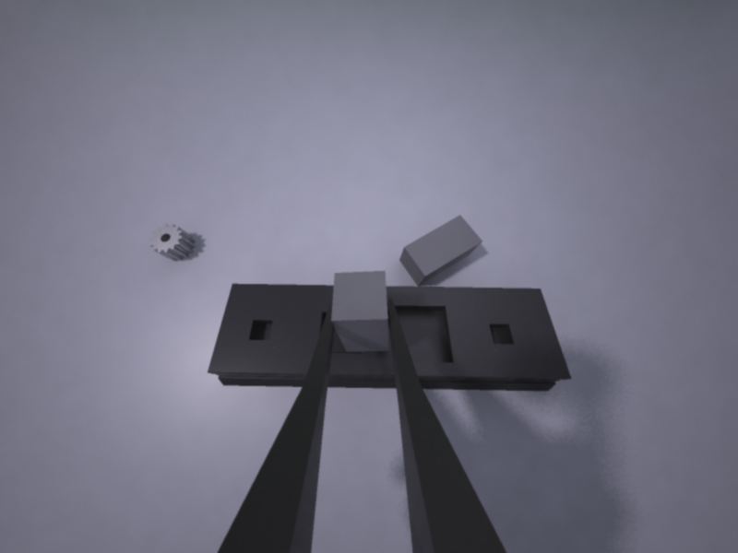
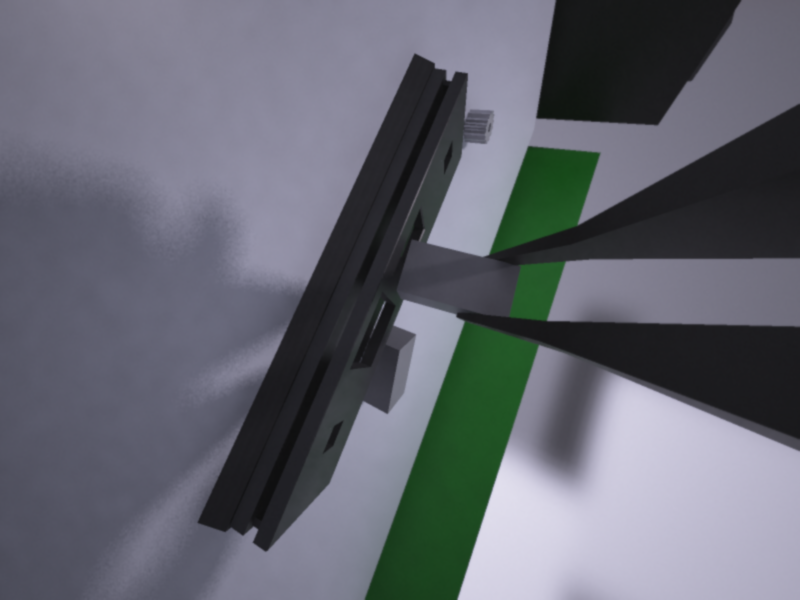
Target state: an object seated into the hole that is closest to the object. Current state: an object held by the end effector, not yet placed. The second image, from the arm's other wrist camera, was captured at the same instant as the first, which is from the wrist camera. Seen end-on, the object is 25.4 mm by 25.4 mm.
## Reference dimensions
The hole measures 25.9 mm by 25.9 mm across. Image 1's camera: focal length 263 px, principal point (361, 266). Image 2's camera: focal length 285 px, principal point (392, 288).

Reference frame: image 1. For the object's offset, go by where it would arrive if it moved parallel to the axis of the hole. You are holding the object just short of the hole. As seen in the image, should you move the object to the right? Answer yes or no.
No

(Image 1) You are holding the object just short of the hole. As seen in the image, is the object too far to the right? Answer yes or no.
Yes

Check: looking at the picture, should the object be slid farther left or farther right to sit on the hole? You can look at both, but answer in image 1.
Farther left

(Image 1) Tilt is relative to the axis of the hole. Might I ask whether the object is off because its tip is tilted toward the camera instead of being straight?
Yes

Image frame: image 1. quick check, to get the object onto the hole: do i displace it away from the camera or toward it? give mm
away from the camera, 2.1 mm

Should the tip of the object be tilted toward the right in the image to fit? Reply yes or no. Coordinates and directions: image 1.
no
